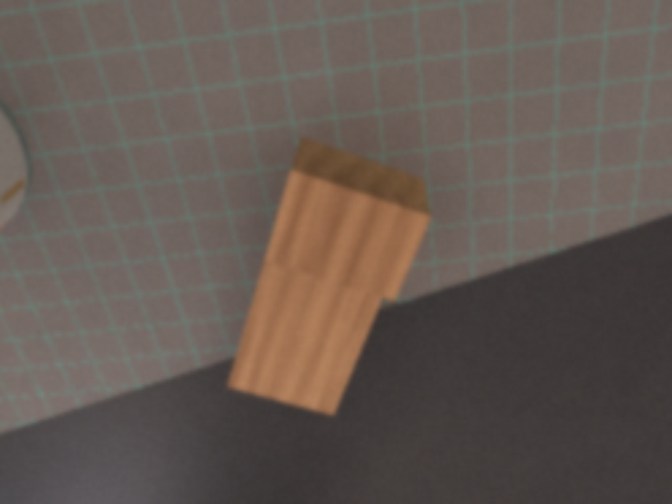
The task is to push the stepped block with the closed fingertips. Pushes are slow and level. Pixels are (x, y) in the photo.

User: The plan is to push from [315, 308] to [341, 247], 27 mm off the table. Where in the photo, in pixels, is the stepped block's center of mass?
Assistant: [327, 269]

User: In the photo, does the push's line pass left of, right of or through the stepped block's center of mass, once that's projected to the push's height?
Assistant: Through it

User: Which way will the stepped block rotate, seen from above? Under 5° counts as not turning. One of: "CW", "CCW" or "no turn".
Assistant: no turn
